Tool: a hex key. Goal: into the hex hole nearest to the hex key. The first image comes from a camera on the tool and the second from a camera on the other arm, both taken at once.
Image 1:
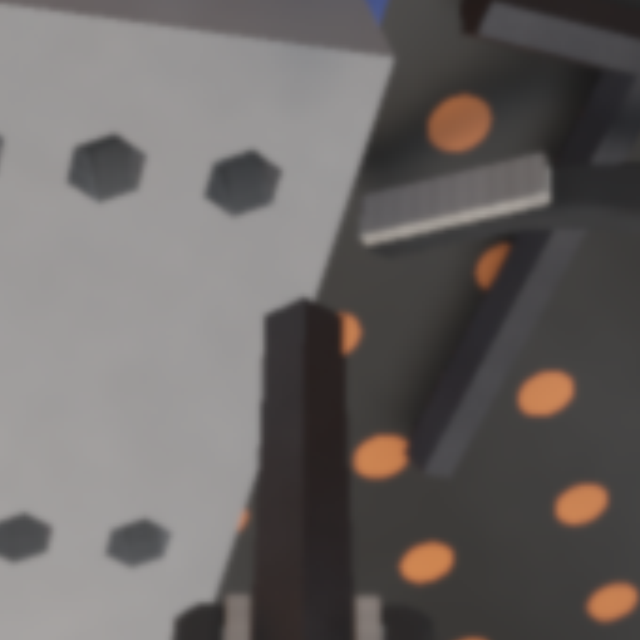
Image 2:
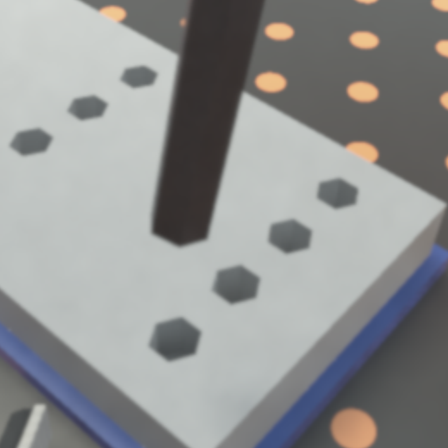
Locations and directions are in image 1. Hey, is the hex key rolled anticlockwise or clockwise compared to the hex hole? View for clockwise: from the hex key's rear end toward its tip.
Anticlockwise
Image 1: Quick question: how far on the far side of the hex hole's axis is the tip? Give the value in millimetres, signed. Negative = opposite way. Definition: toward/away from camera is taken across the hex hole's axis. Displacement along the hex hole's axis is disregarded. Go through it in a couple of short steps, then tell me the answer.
Image 1: tip at (304, 331), hex hole at (242, 183)
Image 2: tip at (178, 229), hex hole at (175, 338)
Let g be the gap along the axis, d the offset away from image 1's camera, and s the offset to the right in image 1
s ≈ 1.4 mm
In image 1 it looks 15.1 mm out along the axis: 0.58 g + 0.81 d - 0.01 s = 15.1
In image 2 it looks 1.4 mm across the axis (right is positive): -0.95 d - 0.32 s = 1.4
Solving: g = 28.8 mm, d = -1.9 mm
Answer: -1.9
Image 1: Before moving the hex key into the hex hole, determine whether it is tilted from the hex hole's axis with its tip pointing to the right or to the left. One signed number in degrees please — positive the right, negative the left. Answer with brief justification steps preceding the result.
Tip at (304, 331)
30 mm back along its center line: (303, 542)
If it were straight, that would be at (379, 565)
The difference has a component of 65.7 px to the left
At about 12.49 px/mm, that's 65.7 / 12.49 = 5.3 mm
Its rear end leans asin(5.3 / 30) = 10° that way, so its tip points to the right
Answer: 10
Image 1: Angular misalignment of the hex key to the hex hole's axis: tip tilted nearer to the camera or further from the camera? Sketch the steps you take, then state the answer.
Tip at (304, 331)
30 mm back along its center line: (303, 542)
If it were straight, that would be at (379, 565)
The difference has a component of 37.0 px nearer to the camera
At about 8.38 px/mm, that's 37.0 / 8.38 = 4.4 mm
Its rear end leans asin(4.4 / 30) = 8° that way, so its tip points further from the camera
Answer: Further
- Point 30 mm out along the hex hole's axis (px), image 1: (297, 359)
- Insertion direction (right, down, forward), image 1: [-0.18, -0.58, 0.79]
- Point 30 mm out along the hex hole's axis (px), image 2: (166, 212)
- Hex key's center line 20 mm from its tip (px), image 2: (205, 99)
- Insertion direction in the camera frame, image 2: [-0.04, 0.66, 0.75]
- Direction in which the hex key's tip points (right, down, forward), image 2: [-0.22, 0.75, 0.63]
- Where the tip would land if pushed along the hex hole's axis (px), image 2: (184, 347)
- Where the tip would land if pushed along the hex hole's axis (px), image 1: (250, 165)
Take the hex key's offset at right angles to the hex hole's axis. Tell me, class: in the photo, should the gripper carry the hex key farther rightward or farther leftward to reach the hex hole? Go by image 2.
It should carry it farther leftward.
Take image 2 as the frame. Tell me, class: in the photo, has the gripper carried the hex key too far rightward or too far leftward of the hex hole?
It has carried it too far rightward.
